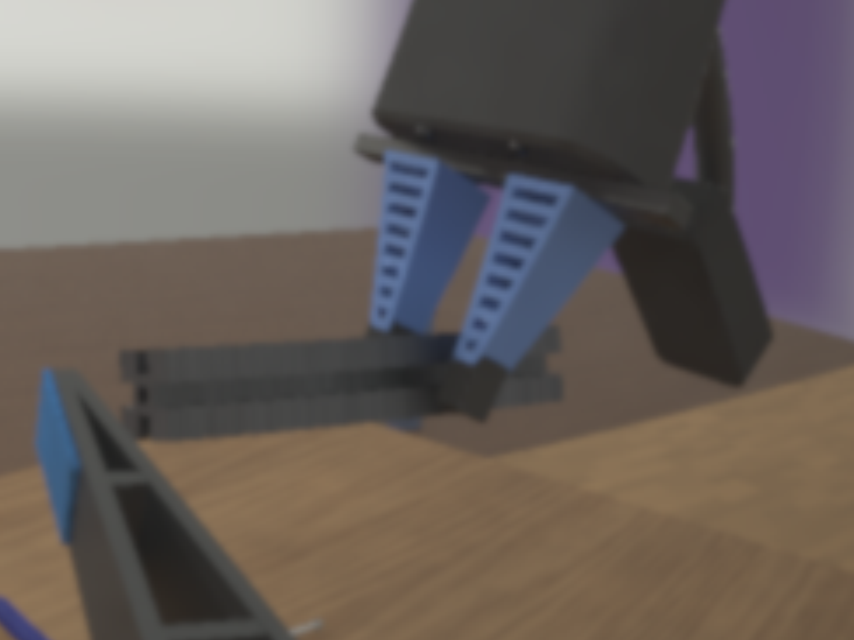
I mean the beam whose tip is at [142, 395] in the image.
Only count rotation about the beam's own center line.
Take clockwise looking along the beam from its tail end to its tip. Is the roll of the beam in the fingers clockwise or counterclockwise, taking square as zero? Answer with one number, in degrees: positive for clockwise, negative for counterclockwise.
17
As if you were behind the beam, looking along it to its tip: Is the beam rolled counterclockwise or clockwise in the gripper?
Clockwise
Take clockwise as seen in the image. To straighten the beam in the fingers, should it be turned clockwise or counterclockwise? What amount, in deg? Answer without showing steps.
Clockwise, 17 degrees
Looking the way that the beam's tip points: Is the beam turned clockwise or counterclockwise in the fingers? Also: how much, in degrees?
Clockwise, 17 degrees
